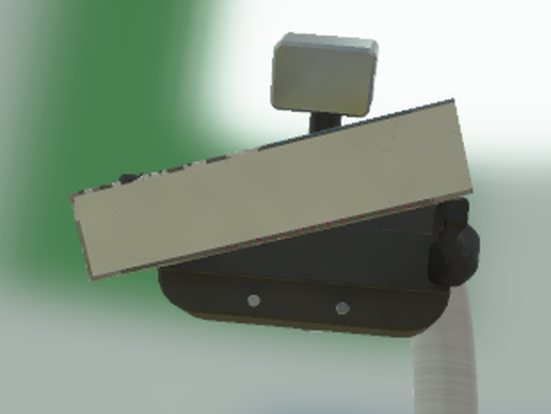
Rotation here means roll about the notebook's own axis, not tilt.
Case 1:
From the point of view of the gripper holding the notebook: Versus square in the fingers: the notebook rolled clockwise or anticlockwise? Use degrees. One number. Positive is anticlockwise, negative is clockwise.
-17.3
